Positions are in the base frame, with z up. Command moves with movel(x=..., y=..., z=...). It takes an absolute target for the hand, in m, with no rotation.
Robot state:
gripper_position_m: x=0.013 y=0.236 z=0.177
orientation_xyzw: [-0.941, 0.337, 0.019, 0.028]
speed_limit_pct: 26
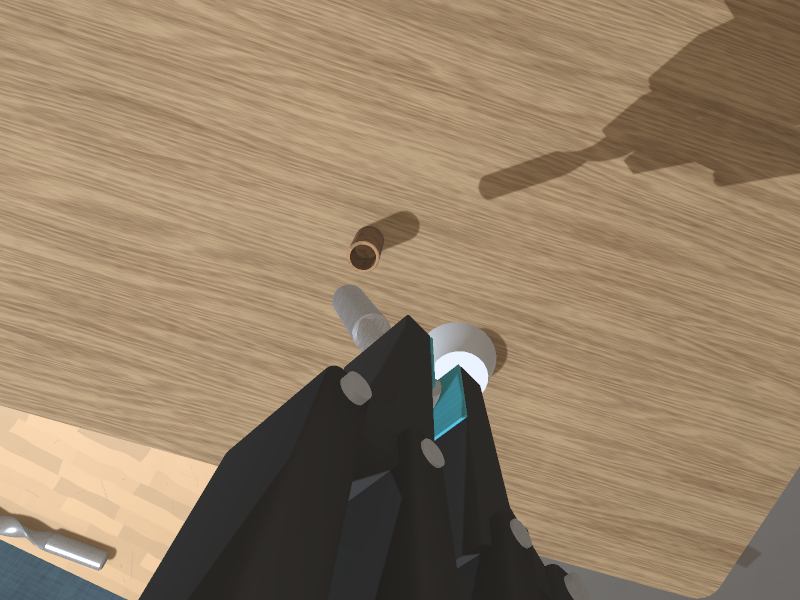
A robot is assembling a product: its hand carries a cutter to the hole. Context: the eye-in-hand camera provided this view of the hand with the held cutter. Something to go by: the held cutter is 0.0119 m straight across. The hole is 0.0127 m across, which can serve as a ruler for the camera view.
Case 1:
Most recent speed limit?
26%
